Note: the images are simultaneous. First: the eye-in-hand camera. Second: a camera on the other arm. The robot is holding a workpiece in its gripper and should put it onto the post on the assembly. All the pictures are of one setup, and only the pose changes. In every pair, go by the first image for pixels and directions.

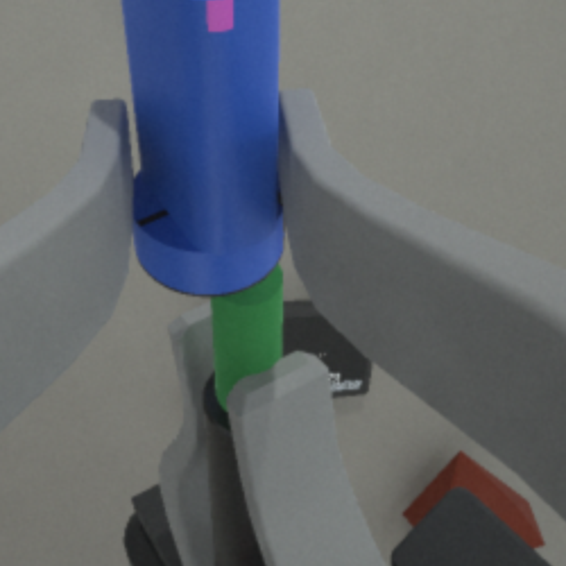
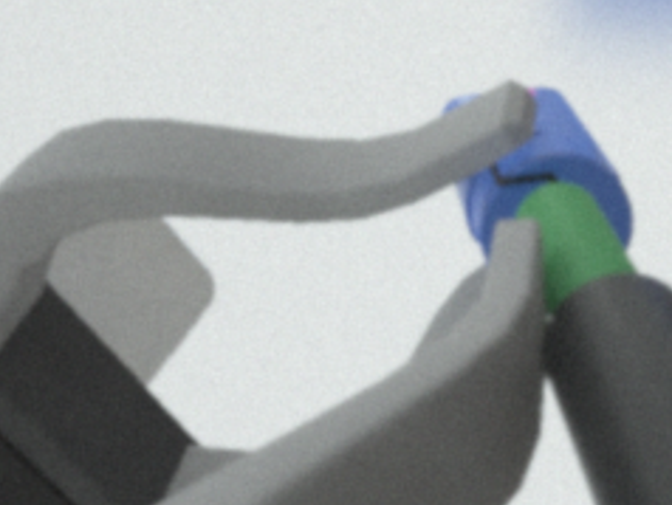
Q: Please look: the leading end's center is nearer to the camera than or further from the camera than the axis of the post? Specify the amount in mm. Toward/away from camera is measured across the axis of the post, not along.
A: nearer, 1 mm

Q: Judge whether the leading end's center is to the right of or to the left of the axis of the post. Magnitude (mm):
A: left, 5 mm

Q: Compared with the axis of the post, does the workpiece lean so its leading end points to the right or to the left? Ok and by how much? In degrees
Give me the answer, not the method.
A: 0 deg

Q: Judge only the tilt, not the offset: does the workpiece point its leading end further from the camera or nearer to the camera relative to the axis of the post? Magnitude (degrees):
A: 0 deg
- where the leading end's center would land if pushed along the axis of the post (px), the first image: [210, 274]

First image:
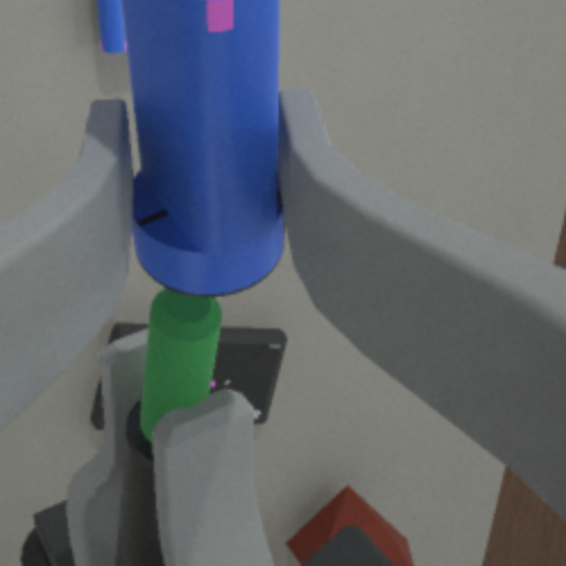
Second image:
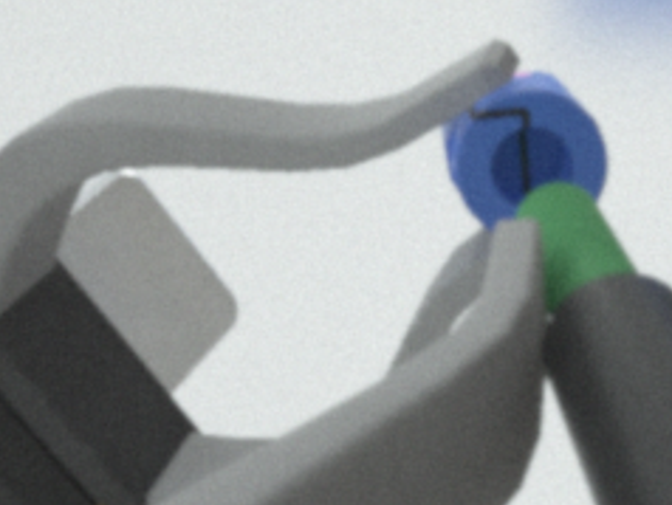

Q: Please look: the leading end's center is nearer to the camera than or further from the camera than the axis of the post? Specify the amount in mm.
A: further, 1 mm

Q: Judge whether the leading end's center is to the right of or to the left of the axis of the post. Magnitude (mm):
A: right, 2 mm

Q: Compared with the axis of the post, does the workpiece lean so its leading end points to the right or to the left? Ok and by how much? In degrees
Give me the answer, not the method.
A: right, 8 deg

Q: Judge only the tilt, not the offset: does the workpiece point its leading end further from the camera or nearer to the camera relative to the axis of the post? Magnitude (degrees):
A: further, 2 deg
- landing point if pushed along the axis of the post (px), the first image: [200, 301]
